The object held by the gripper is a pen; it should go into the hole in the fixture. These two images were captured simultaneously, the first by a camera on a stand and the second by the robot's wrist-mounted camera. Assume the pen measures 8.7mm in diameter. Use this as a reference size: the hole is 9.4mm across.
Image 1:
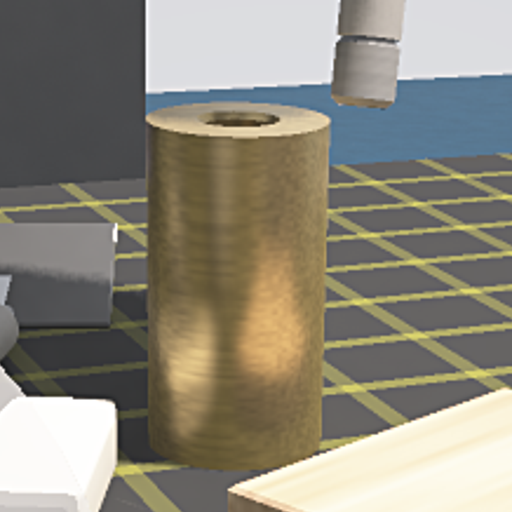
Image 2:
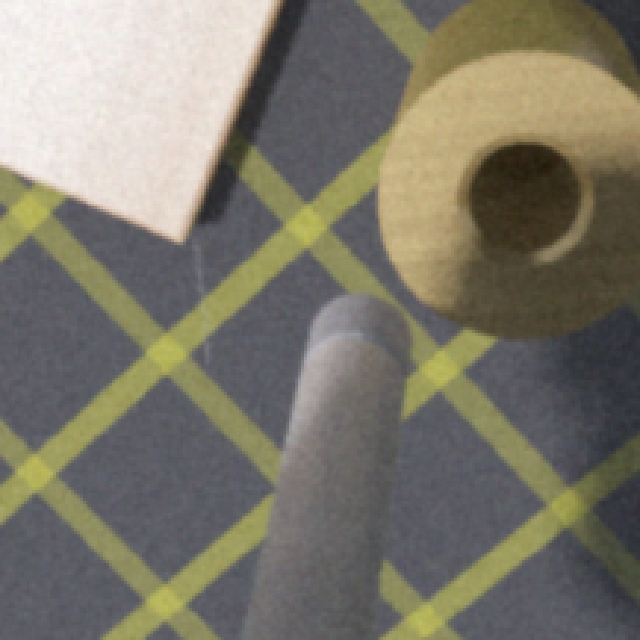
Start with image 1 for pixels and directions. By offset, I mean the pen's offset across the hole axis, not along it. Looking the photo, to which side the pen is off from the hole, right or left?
Right

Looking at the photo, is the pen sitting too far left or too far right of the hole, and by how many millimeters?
Too far right, 16.3 mm

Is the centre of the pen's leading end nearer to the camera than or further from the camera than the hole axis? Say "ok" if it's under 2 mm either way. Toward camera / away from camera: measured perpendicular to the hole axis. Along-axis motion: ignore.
further

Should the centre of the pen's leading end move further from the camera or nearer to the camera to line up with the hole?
nearer

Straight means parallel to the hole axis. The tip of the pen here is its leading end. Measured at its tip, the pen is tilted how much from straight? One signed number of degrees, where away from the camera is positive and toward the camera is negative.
-11°

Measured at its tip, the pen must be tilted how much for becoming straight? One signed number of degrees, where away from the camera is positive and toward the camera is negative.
+11°

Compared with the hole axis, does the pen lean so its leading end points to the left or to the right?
left

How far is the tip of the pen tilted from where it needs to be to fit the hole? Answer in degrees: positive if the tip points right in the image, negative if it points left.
-5°

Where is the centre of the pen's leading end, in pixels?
(361, 106)

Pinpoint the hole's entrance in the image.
(237, 118)

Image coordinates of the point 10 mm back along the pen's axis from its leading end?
(369, 29)

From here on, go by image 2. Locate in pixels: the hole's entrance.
(524, 200)

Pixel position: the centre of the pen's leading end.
(362, 333)

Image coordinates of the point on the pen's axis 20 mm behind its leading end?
(340, 457)

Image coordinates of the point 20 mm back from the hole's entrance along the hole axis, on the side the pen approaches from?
(526, 259)

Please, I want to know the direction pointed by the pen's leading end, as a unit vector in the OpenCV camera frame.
[0.12, -0.55, 0.82]

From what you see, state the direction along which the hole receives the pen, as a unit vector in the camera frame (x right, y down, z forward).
[0.12, -0.37, 0.92]

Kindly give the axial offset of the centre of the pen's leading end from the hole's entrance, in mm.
0.8 mm

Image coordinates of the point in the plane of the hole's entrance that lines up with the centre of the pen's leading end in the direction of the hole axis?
(363, 331)

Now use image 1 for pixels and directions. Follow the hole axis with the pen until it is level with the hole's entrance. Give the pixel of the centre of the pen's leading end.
(361, 112)

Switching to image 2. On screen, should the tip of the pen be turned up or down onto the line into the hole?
down

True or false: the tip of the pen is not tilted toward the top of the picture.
False

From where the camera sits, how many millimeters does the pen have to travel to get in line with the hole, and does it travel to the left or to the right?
13.1 mm, to the right

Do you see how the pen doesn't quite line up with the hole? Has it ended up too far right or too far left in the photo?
It's ended up too far left.
